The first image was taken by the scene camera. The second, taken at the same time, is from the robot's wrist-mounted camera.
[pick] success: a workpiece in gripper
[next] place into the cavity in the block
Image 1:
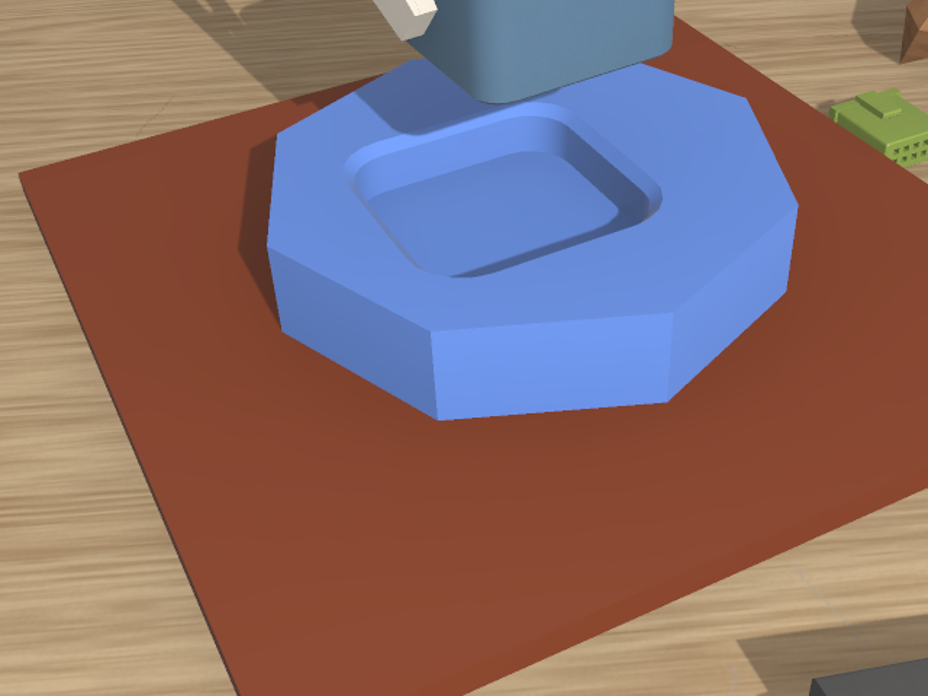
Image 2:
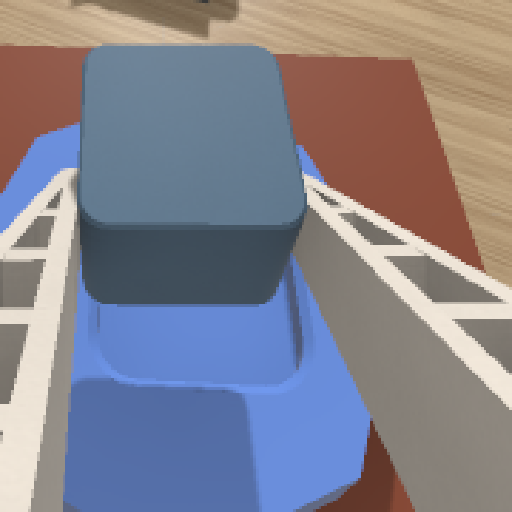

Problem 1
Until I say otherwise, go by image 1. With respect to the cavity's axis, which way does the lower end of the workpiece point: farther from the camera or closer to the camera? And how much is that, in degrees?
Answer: 0 degrees
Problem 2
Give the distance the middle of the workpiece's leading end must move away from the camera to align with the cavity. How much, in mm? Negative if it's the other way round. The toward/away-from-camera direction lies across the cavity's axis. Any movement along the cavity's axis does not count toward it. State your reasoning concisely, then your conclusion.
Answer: Image 1: lower end at [529, 37], cavity at [498, 181]
Image 2: lower end at [175, 210], cavity at [197, 269]
Let g be the gap along the axis, d the offset away from image 1's camera, and s the offset to the right in image 1
s ≈ 5.9 mm
In image 1 it looks 23.4 mm out along the axis: 0.85 g + 0.53 d - 0.01 s = 23.4
In image 2 it looks 9.4 mm out along the axis: 0.4 g - 0.89 d + 0.22 s = 9.4
Solving: g = 26.0 mm, d = 2.6 mm
Final answer: -2.6
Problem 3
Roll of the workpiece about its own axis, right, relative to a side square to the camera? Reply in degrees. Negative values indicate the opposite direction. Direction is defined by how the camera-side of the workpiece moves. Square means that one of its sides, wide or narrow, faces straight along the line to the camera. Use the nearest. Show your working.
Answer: Across its lower end, its midline runs from [435, 65] to [617, 11]
Square to the camera, that would run from [423, 40] to [635, 34]
So it's rolled about 30° right
Final answer: 30
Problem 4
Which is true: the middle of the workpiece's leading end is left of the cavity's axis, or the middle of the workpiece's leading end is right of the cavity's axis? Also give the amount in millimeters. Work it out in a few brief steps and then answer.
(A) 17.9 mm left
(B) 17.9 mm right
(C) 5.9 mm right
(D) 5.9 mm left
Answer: Lower end at [529, 37], cavity at [498, 181]
Gap along the axis ≈ 26.1 mm
Pushed straight in, it lands at [531, 172]
Its miss has a component of 33.2 px right
Scale that way ≈ 5.63 px/mm
Offset = 33.2 / 5.63 = 5.9 mm
Final answer: C
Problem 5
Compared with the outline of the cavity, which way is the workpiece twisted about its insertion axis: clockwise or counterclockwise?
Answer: It's twisted counterclockwise.
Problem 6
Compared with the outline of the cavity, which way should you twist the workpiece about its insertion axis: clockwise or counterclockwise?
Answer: Twist it clockwise.
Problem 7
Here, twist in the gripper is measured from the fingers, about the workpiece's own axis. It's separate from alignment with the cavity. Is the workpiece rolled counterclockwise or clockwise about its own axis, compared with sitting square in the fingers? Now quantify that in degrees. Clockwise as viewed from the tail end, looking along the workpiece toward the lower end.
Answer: clockwise, 1 degree
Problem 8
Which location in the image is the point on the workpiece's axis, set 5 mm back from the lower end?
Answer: [528, 9]
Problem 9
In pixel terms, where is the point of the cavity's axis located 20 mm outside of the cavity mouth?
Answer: [494, 79]
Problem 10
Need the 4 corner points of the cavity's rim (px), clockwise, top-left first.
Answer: [338, 159], [546, 98], [671, 205], [440, 282]
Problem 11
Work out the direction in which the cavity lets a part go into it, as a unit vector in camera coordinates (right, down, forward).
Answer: [0.05, 0.77, 0.64]
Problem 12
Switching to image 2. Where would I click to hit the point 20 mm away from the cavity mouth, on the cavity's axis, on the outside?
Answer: [205, 228]
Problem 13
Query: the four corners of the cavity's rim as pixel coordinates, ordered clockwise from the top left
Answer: [106, 176], [282, 183], [311, 385], [94, 374]
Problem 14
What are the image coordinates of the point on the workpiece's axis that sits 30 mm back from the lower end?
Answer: [186, 126]
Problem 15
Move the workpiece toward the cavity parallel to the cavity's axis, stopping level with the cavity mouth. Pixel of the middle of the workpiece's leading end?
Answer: [169, 266]
